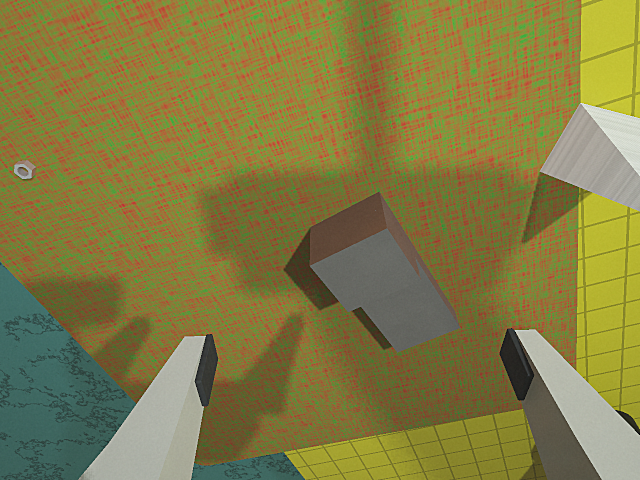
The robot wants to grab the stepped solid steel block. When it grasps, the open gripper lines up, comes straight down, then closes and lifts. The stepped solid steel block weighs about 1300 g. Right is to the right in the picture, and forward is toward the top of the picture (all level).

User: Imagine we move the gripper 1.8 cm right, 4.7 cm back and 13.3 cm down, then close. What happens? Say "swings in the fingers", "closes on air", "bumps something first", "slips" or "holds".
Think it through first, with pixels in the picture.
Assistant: Open fingertips: [296, 224] and [442, 220]
Their height above the table: 2.3 cm
Way in: clear.
The fingers overlap it by 1.7 cm from their tips.
They meet a corner or a slope.
That's too steep for friction to hold.
Answer: slips

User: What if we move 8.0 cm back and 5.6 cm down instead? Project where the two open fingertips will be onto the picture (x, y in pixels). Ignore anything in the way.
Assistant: [256, 365] and [429, 361]

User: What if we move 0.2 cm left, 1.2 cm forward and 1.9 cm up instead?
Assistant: [189, 371] and [530, 365]

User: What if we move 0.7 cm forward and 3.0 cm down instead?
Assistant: [227, 265] and [479, 259]

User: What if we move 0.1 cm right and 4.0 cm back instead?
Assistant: [233, 420] and [478, 416]

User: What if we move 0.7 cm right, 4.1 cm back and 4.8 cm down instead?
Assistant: [264, 322] and [461, 318]

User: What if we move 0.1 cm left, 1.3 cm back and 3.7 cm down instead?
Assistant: [234, 293] and [461, 289]

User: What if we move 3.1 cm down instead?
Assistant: [230, 278] and [474, 273]

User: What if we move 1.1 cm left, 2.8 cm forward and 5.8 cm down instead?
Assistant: [201, 173] and [438, 168]
